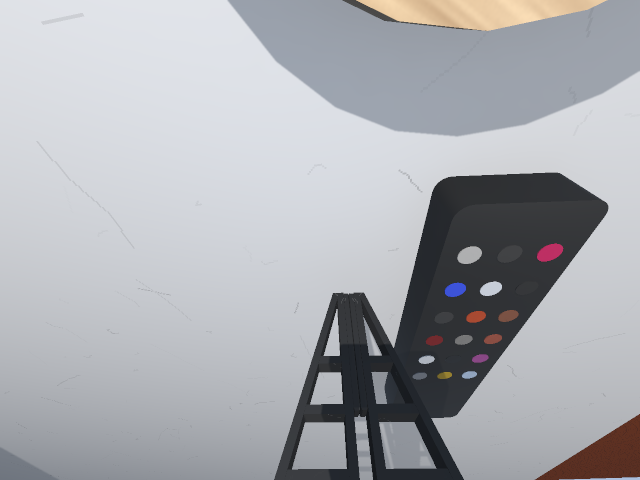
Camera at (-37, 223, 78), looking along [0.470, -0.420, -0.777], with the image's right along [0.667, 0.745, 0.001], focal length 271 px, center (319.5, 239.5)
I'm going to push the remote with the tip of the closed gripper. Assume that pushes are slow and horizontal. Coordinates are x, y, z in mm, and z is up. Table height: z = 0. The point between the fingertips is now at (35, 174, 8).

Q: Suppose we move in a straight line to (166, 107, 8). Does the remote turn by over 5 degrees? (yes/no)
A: no
